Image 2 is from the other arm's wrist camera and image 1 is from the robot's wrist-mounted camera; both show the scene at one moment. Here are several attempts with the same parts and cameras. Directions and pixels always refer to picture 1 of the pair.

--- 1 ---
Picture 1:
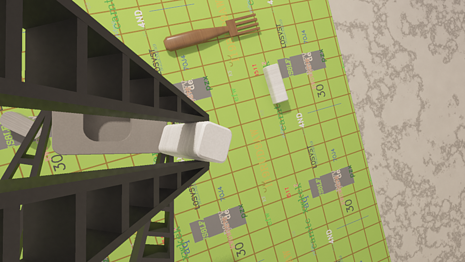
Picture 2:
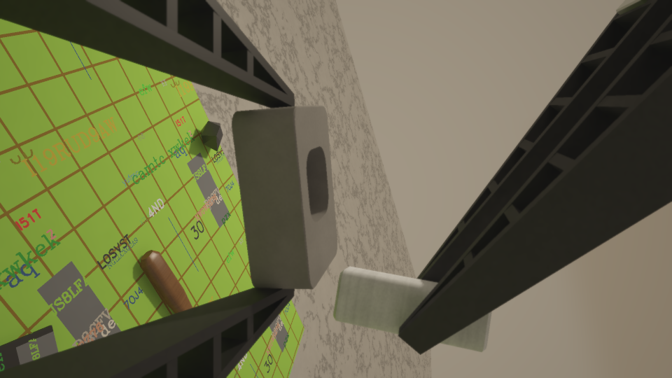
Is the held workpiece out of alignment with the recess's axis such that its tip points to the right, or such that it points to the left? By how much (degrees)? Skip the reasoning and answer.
10.1° left
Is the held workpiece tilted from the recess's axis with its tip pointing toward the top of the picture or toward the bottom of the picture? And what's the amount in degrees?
0.8° up
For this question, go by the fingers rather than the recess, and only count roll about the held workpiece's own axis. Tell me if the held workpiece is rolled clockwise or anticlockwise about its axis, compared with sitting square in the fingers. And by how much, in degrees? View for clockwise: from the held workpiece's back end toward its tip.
16.3° clockwise
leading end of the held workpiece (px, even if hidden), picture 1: [173, 141]
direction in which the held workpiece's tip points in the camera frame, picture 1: [-0.57, 0.01, 0.82]
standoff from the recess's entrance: 7.6 mm

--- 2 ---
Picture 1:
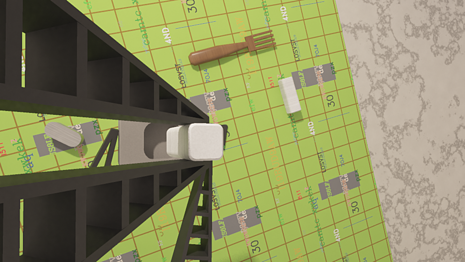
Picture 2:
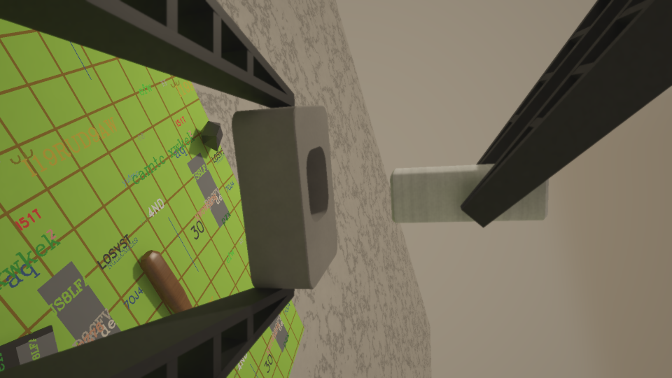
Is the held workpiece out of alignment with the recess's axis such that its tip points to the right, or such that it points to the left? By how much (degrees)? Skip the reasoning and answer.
0.0°
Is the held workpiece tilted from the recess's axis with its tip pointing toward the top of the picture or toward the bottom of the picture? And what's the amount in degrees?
1.2° down
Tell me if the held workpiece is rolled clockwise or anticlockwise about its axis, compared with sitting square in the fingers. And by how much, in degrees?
0.0°
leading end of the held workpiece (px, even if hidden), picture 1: [180, 142]
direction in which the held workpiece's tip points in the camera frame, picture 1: [-0.42, 0.02, 0.91]
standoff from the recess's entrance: 24.2 mm
